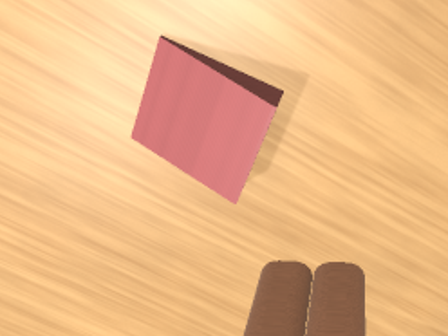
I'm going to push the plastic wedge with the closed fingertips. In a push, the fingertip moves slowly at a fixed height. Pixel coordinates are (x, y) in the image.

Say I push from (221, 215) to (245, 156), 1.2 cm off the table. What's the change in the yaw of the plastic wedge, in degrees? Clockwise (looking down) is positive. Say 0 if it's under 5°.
-26
